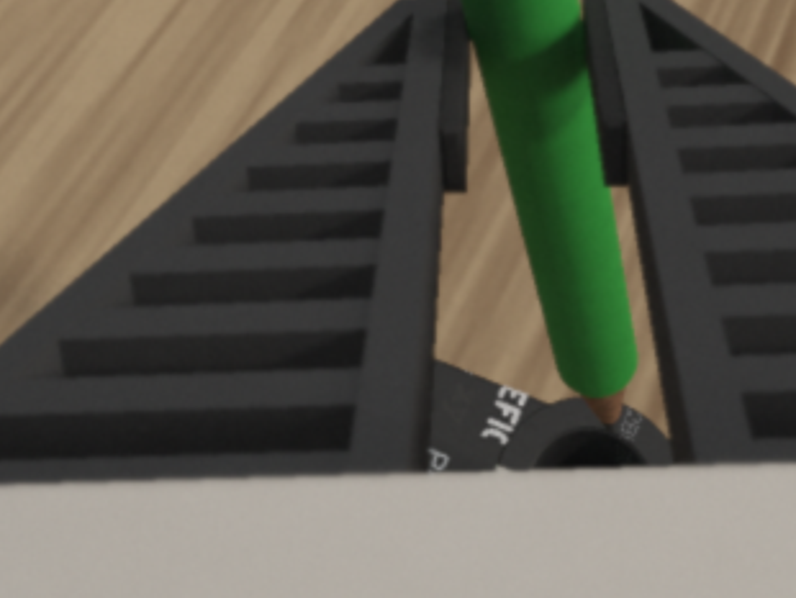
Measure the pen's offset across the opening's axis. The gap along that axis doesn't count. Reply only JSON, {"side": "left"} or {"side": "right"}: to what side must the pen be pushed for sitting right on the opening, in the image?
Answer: {"side": "left"}
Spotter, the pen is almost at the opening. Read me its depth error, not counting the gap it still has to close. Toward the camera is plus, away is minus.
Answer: -4.1 mm
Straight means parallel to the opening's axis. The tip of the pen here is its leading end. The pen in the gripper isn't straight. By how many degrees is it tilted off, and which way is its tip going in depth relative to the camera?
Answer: 2.3°, tip toward the camera
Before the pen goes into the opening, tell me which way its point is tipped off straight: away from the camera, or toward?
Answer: Toward
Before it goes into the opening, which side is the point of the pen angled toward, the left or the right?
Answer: It's angled toward the right.
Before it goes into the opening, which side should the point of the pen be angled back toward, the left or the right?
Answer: It should be angled back toward the left.
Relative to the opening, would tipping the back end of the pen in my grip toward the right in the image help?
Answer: Yes
